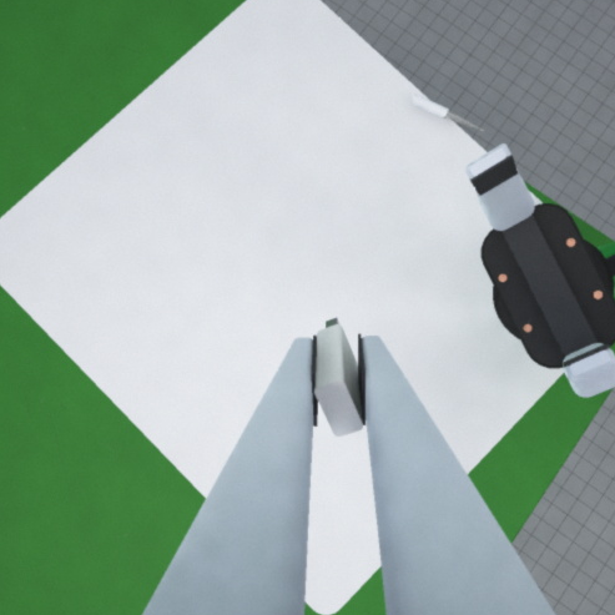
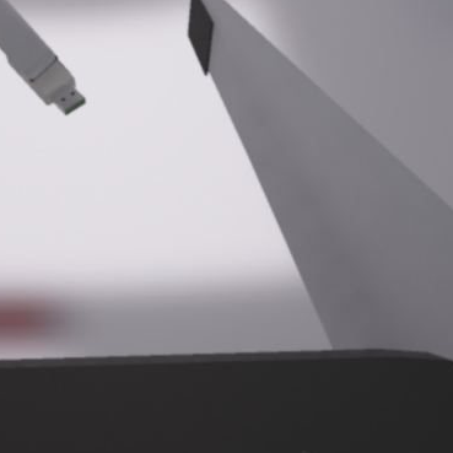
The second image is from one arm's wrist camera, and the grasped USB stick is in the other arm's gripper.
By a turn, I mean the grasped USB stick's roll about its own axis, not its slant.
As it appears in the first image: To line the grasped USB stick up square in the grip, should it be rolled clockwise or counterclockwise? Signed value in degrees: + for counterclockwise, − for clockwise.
-19
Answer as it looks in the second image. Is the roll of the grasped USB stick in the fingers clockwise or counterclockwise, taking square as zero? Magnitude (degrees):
clockwise, 19°
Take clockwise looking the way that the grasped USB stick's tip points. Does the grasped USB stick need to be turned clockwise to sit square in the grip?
yes
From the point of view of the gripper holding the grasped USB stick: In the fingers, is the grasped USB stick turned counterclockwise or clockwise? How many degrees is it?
counterclockwise, 19°
